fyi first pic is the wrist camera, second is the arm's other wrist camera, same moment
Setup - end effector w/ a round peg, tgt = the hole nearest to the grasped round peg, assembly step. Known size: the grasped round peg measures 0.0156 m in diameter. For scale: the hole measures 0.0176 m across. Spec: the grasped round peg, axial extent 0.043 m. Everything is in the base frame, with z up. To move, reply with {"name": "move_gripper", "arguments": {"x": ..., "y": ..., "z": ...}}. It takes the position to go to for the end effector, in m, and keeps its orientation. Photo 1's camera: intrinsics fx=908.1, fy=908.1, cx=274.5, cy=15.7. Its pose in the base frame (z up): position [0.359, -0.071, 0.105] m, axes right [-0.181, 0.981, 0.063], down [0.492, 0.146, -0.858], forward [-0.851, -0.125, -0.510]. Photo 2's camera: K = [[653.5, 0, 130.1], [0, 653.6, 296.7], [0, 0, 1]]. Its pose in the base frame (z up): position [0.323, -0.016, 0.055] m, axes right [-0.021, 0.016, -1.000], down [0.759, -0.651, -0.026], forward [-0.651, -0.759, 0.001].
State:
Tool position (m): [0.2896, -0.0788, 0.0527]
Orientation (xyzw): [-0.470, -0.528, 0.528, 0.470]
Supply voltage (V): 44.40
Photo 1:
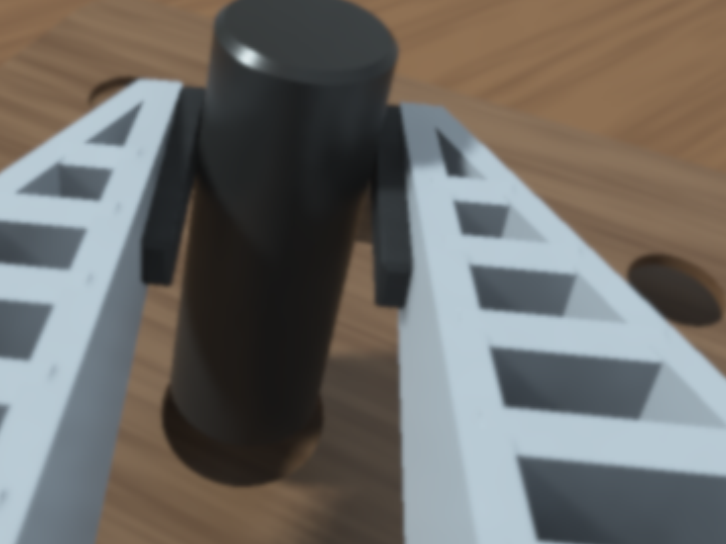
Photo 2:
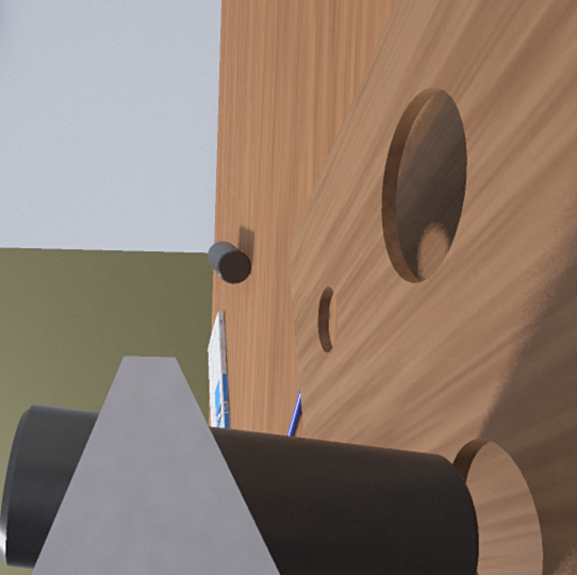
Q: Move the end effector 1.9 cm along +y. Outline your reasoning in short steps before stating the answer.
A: Now at [0.2896, -0.0788, 0.0527]
Move by [0.0000, 0.0190, 0.0000]
x: 0.2896 + 0.0000 = 0.2896
y: -0.0788 + 0.0190 = -0.0598
z: 0.0527 + 0.0000 = 0.0527
=> {"name": "move_gripper", "arguments": {"x": 0.2896, "y": -0.0598, "z": 0.0527}}
